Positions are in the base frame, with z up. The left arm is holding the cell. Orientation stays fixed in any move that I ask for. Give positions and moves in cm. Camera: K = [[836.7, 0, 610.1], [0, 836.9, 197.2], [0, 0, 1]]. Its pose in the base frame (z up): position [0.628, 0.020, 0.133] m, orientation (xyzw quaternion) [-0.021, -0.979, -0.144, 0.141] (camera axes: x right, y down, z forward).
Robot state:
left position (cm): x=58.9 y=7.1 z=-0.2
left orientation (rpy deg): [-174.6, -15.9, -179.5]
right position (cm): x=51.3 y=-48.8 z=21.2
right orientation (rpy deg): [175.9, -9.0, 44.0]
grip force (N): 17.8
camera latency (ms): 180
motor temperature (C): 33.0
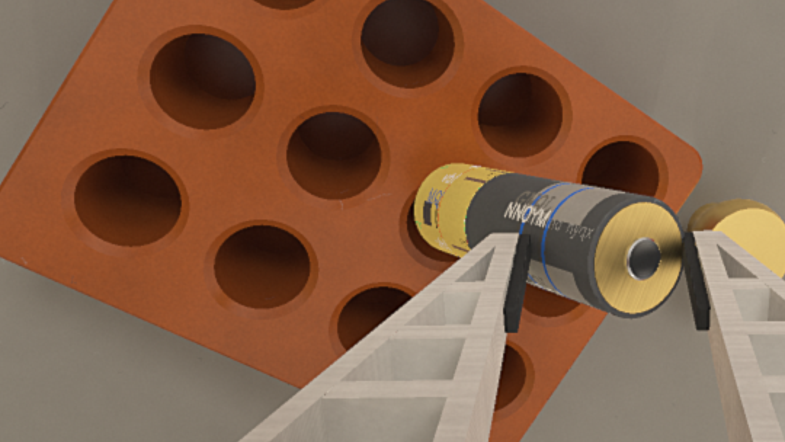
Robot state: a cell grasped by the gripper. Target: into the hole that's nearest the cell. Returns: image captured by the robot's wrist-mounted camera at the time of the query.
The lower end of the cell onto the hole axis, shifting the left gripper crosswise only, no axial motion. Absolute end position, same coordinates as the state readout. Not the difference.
x=58.9 y=7.9 z=-0.2
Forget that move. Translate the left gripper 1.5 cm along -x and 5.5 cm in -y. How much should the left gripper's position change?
x=-1.5 y=-5.5 z=0.0
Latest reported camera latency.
180 ms
